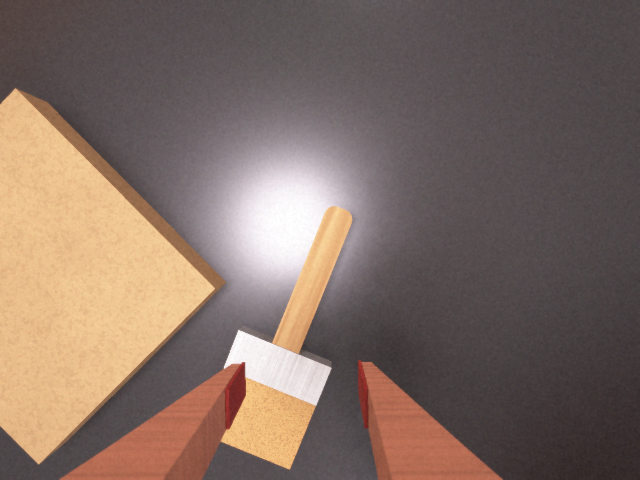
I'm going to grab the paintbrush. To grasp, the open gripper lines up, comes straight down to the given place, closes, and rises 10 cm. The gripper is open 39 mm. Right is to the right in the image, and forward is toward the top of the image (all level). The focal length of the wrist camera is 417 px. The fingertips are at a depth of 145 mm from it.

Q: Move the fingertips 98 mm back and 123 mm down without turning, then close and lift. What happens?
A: A finger hits the paintbrush on the way in.

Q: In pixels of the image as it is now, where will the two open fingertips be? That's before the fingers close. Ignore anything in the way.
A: (283, 459) and (343, 459)

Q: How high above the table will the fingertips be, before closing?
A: 6 mm

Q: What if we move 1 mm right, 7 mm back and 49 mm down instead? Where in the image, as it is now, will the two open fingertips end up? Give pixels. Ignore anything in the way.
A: (269, 355) and (352, 354)

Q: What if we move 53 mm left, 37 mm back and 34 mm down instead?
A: (141, 433) and (230, 433)

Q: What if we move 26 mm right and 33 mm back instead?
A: (319, 473) and (431, 472)

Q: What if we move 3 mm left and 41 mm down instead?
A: (256, 345) and (344, 344)

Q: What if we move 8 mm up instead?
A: (241, 387) and (359, 385)

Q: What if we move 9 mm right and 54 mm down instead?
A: (286, 337) and (368, 336)
